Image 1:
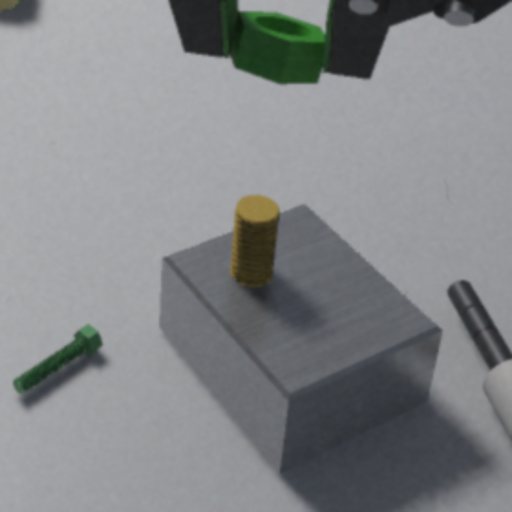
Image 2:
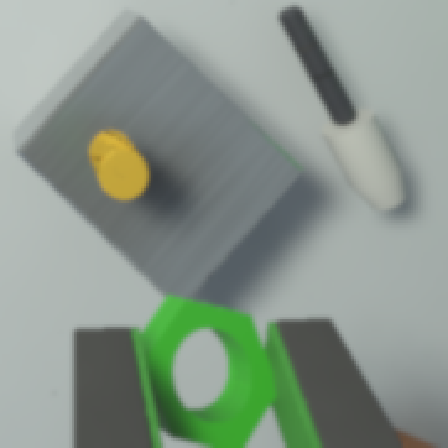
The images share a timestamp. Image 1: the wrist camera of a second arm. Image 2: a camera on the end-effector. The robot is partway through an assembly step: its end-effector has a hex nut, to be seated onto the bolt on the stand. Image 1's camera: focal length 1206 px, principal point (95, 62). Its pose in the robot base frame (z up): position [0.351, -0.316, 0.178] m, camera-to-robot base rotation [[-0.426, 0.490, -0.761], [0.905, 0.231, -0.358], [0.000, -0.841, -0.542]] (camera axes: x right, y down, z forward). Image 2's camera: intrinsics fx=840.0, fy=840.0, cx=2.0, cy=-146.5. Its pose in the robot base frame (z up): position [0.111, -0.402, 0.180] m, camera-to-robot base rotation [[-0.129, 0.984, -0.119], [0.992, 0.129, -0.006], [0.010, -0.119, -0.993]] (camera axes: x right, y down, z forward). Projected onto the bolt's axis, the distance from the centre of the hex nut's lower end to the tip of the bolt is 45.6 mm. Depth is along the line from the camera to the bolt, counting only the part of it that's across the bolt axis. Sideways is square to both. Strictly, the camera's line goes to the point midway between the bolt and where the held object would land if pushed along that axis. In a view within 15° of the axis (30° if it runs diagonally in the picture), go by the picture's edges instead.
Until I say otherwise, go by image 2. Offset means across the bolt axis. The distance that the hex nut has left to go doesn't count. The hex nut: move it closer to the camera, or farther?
Closer
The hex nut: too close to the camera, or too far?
Too far
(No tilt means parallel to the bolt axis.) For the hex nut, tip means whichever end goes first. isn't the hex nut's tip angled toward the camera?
no
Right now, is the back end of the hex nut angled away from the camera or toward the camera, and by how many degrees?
Toward the camera, 12 degrees
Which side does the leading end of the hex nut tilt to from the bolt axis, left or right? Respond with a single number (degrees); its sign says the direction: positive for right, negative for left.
-14
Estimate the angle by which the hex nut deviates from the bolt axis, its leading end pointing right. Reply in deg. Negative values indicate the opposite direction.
-14
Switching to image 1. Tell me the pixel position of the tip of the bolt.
(257, 207)
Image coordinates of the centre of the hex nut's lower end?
(272, 68)
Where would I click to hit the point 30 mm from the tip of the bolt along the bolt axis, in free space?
(268, 94)
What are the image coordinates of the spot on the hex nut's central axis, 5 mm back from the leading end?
(278, 43)
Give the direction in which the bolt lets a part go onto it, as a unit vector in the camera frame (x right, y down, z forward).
[0.00, 0.84, 0.54]
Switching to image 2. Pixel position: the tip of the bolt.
(124, 175)
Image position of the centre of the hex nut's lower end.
(191, 364)
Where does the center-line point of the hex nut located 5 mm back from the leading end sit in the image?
(203, 370)
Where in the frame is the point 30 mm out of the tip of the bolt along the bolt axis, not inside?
(152, 223)
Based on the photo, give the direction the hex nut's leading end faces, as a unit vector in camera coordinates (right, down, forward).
[-0.12, 0.39, 0.91]
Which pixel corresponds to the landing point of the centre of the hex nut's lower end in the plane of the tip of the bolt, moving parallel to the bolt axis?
(137, 251)
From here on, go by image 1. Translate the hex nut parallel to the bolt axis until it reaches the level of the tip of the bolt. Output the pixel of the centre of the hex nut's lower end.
(254, 251)
